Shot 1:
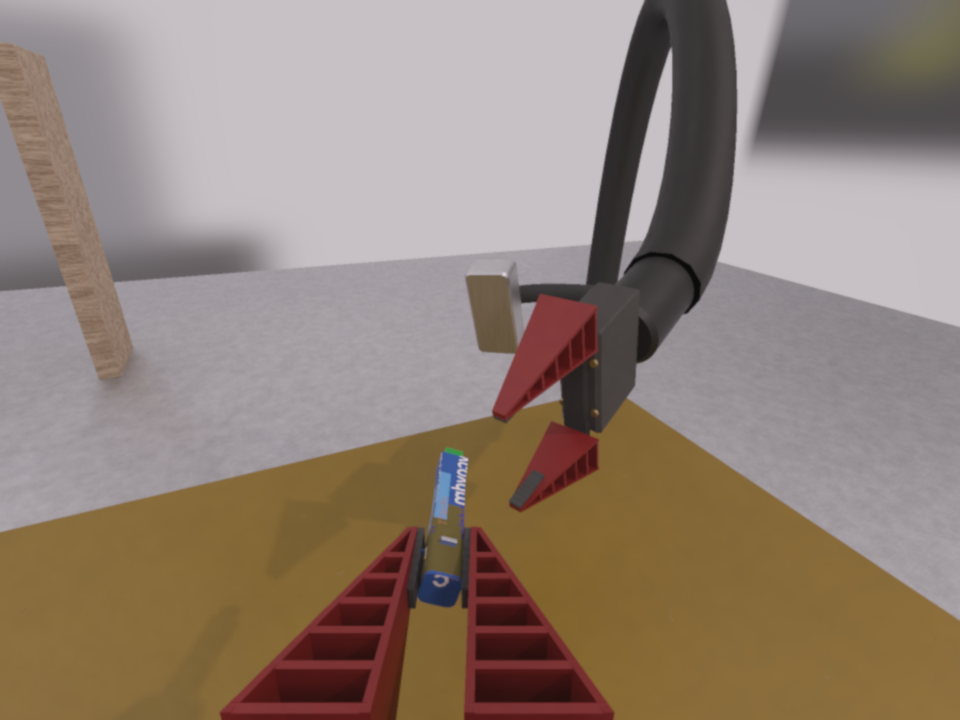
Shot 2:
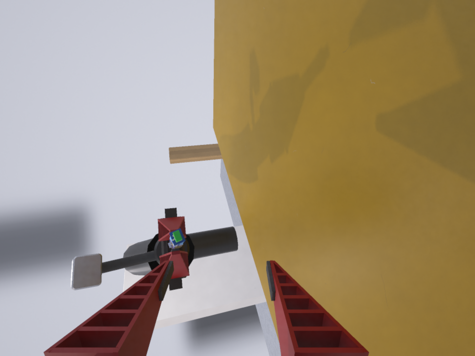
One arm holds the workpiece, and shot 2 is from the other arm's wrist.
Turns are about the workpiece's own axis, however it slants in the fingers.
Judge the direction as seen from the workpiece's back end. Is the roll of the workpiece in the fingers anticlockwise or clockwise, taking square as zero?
clockwise

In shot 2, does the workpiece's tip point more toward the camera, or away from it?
toward

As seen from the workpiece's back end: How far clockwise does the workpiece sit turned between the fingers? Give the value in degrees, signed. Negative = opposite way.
17.2

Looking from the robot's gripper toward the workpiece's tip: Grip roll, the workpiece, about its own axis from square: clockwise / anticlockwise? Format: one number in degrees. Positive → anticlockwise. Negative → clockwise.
-17.2

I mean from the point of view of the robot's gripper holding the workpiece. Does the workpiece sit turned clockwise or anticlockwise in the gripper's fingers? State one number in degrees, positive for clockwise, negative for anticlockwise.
17.2
